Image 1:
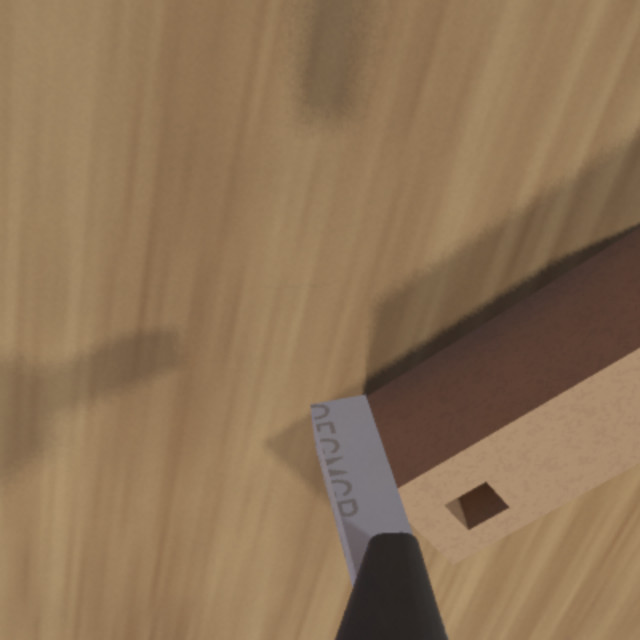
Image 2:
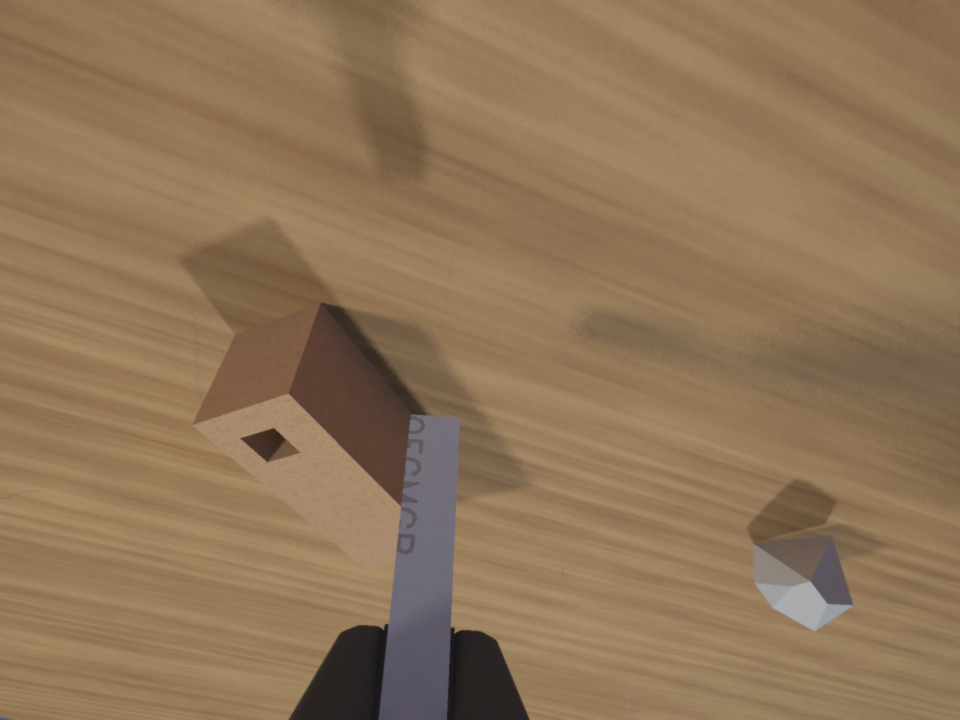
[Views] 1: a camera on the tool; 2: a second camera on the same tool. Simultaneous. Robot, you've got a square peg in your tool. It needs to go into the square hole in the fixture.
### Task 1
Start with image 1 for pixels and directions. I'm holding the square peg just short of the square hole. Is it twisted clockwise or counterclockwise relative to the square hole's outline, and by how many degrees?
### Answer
Clockwise, 31.3 degrees.
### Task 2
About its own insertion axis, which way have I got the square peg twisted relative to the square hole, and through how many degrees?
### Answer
Clockwise, through 31.3 degrees.
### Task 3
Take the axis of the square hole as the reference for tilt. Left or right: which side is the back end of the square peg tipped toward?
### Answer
Right
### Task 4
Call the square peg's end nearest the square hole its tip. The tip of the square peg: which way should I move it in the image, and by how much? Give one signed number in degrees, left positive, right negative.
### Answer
-4.5°
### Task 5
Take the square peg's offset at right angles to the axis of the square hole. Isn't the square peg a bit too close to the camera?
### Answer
Yes
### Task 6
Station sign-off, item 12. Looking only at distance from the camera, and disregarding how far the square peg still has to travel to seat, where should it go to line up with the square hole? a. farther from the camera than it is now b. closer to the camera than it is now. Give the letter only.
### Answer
a
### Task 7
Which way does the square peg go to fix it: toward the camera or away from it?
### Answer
Away from the camera, 38.1 mm.
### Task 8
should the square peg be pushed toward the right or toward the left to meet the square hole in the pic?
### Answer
toward the right
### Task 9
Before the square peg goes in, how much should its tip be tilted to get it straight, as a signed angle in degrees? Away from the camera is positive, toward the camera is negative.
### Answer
-1.6°
